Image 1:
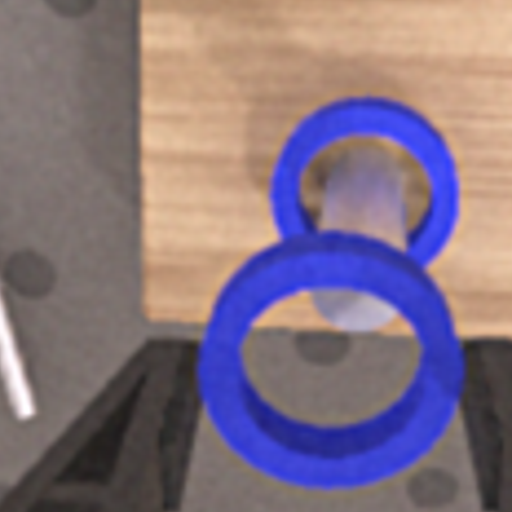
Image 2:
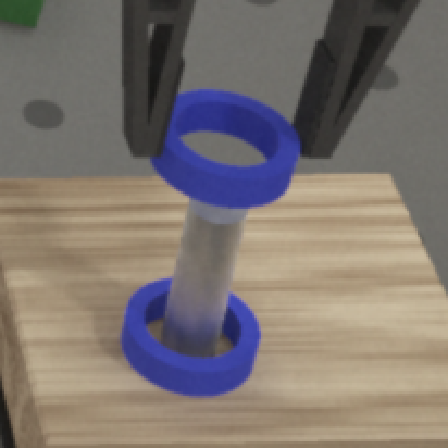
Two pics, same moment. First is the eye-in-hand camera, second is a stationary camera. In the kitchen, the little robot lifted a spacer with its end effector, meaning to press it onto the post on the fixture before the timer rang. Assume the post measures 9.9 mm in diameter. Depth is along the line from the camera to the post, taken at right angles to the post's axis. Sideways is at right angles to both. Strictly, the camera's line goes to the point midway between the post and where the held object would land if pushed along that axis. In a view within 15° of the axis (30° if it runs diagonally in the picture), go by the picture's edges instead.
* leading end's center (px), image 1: (331, 346)
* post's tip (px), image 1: (357, 287)
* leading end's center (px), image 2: (219, 163)
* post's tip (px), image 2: (218, 204)
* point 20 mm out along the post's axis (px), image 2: (238, 114)
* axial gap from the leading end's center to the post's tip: 11 mm
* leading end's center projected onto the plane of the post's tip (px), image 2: (208, 211)
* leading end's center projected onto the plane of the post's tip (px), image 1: (336, 302)
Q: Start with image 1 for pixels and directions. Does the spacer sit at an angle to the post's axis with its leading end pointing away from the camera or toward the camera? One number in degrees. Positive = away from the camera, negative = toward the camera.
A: 1.4
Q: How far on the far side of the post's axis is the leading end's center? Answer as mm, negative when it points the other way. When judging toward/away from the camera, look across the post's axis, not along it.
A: 2
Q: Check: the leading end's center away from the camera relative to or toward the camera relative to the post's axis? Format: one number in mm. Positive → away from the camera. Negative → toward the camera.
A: 2
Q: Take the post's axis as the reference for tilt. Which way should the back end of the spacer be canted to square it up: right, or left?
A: It should be canted left.
